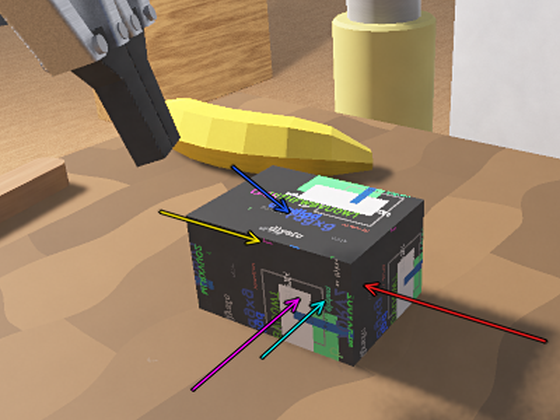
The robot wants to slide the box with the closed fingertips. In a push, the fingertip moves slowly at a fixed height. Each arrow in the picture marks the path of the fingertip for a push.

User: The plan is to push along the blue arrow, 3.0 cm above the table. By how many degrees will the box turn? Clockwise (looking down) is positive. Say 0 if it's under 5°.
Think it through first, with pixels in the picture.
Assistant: The push goes from [232, 166] to [287, 211].
In the picture, it goes mostly right.
The center of mass is at [308, 255]. Projected to the push's height, it's at [307, 226].
The push's line passes through the center of mass.
Pushing right, through the center of mass, slides it with almost no turn.
Answer: 0
